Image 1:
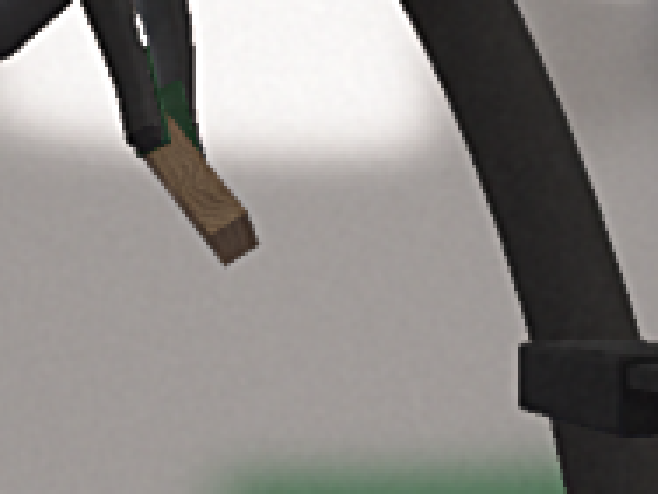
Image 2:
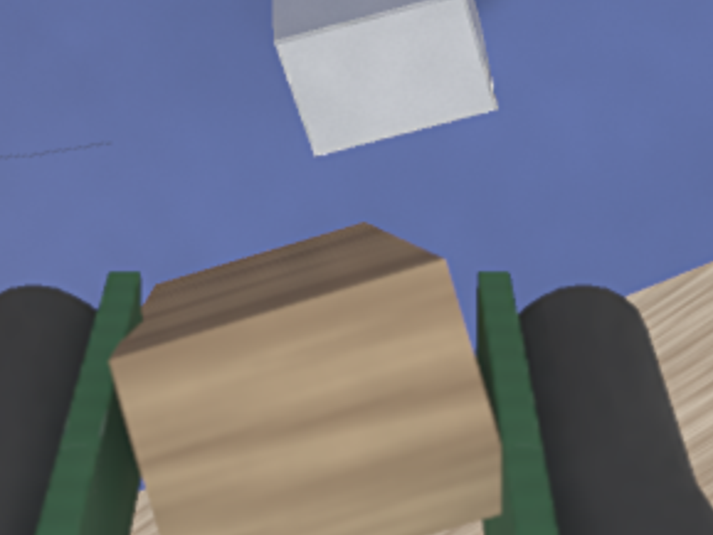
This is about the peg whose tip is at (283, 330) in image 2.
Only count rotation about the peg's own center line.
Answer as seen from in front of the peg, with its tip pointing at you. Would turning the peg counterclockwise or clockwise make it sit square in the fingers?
counterclockwise
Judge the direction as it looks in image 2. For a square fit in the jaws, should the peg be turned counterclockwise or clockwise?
clockwise
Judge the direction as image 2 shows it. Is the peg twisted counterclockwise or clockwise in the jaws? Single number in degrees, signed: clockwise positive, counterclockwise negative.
-16
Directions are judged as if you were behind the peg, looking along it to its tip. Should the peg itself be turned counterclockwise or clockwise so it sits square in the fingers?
clockwise
